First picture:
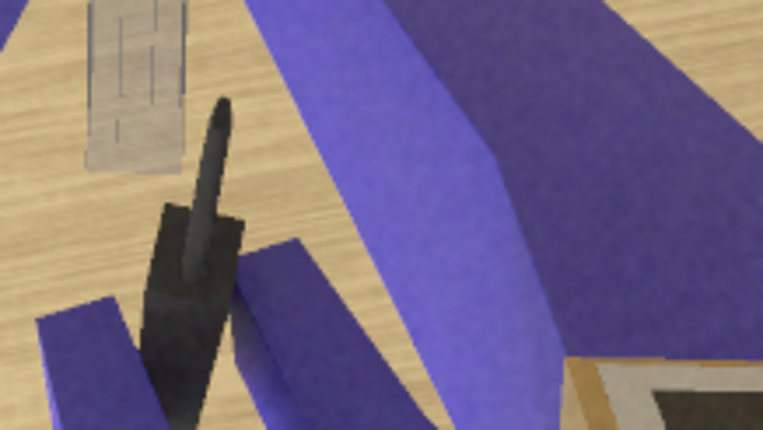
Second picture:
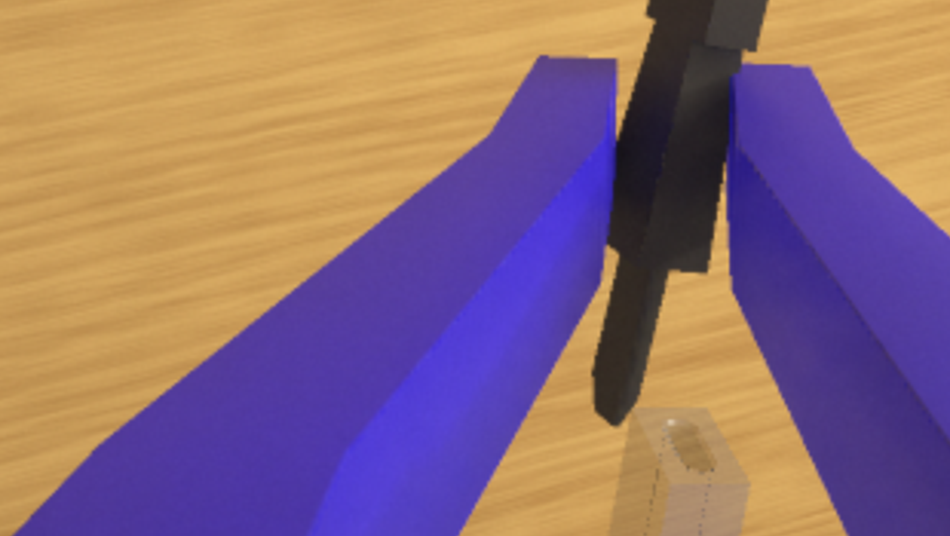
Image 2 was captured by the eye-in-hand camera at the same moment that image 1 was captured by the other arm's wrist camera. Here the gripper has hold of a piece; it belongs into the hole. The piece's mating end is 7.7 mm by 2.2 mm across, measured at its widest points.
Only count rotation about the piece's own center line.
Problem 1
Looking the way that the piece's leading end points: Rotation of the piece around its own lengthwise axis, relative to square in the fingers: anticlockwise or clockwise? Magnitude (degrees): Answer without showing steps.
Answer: anticlockwise, 28 deg

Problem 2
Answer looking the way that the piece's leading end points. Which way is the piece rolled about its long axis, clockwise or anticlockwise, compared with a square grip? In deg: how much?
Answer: anticlockwise, 28 deg
